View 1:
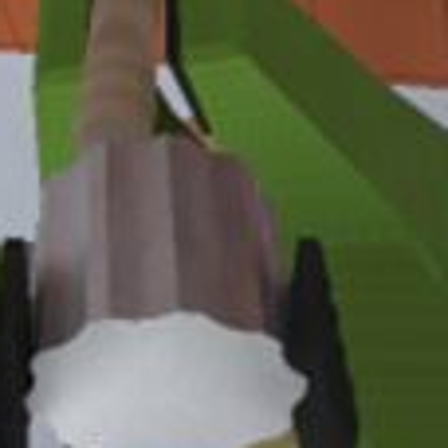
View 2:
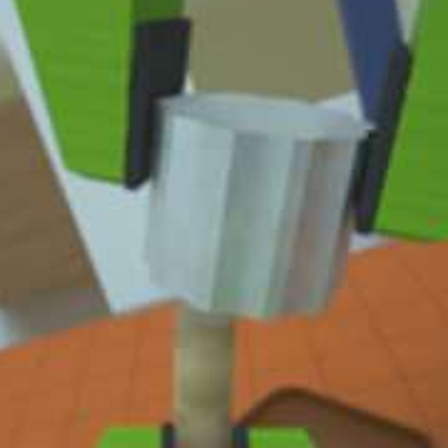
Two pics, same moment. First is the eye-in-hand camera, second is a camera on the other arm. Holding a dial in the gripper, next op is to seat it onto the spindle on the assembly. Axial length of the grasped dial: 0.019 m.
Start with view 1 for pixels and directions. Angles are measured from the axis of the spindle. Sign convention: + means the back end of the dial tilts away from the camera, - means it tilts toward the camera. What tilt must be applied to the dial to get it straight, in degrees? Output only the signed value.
+3
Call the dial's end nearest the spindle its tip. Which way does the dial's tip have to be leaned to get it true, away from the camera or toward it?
Toward
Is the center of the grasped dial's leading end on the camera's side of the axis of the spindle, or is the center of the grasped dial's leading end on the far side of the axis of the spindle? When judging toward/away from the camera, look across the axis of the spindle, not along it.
Far side
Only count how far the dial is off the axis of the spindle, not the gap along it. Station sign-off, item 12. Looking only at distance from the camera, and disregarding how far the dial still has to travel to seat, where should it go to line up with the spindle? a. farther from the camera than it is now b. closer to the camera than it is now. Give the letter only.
b
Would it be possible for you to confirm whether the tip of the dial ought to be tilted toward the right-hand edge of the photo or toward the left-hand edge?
It ought to be tilted toward the right-hand edge.
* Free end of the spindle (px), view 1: (112, 143)
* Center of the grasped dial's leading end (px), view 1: (154, 217)
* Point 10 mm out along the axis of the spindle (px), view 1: (103, 224)
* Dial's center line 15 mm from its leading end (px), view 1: (161, 356)
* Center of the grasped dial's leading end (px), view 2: (240, 272)
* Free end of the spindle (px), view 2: (205, 312)
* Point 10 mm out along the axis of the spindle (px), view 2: (207, 239)
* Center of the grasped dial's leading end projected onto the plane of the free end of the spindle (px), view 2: (237, 325)
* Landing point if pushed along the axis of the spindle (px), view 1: (157, 159)
